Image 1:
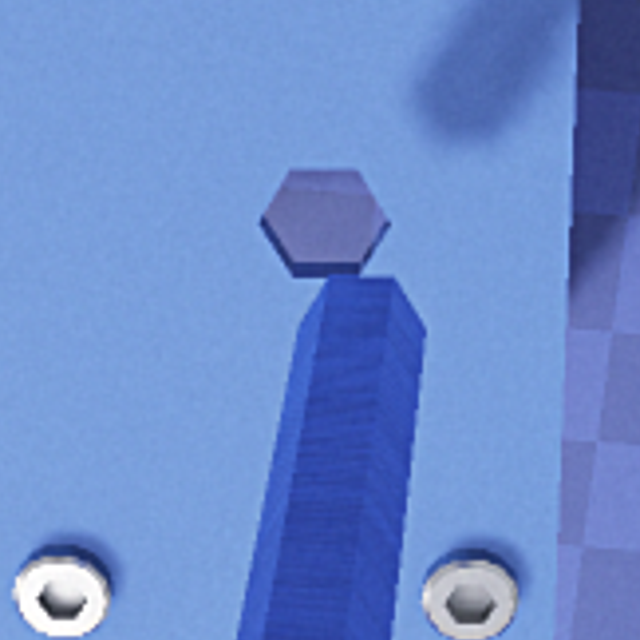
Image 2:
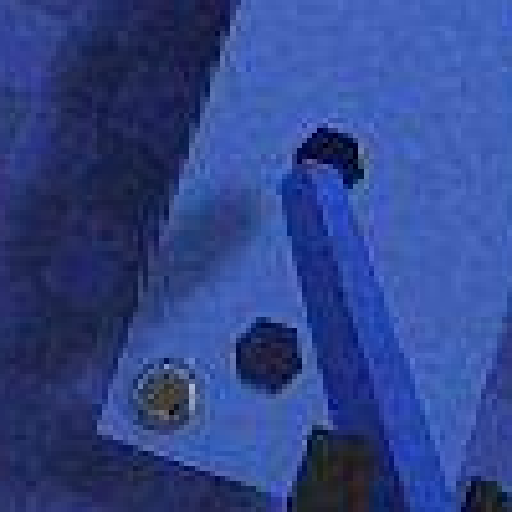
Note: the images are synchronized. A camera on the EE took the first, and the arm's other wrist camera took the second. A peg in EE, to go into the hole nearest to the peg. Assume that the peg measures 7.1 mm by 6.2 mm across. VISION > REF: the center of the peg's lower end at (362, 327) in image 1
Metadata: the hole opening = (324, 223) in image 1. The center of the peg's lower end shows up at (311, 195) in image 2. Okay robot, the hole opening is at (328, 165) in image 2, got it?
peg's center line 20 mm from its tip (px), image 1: (334, 505)
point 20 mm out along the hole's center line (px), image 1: (309, 377)
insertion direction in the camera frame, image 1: [0.02, -0.57, 0.82]
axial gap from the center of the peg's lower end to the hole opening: 13.7 mm
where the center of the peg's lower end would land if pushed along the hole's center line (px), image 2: (305, 156)
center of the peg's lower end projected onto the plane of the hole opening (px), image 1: (369, 224)
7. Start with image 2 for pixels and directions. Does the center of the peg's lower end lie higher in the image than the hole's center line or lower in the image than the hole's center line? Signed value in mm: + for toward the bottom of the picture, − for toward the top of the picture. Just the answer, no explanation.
-0.9
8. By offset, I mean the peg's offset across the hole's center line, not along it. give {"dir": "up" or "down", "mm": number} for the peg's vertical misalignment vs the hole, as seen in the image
{"dir": "up", "mm": 0.9}
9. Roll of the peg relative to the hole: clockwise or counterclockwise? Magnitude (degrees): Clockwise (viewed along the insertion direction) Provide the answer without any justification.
0 deg
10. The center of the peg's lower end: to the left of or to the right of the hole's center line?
left
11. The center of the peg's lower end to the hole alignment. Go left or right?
right
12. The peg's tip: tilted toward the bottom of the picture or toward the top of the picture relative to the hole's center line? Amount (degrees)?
1 deg up
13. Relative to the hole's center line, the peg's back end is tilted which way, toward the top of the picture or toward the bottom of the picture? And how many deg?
1 deg down
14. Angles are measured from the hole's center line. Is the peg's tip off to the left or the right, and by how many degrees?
The left, 2°
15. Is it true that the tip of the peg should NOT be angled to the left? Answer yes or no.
yes
